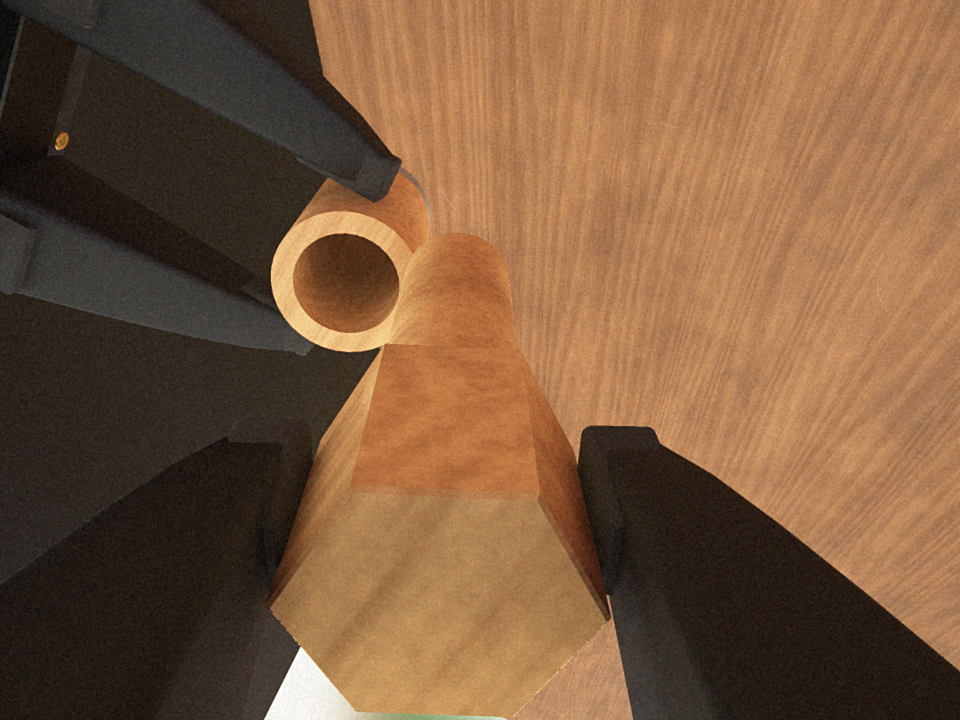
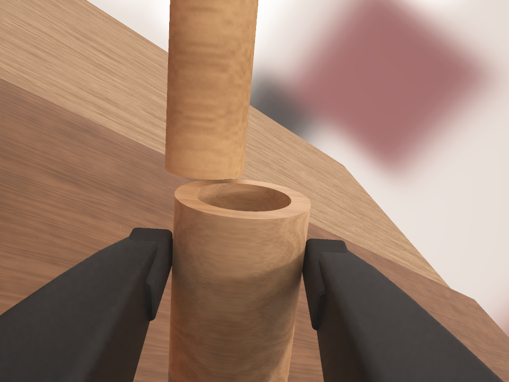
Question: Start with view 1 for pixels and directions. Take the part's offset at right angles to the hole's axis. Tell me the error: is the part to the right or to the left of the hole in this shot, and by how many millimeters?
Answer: To the right, 22.8 millimeters
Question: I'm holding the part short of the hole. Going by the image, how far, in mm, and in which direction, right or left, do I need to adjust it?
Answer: 22.8 mm, left
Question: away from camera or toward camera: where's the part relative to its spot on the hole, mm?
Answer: toward camera, 6.0 mm
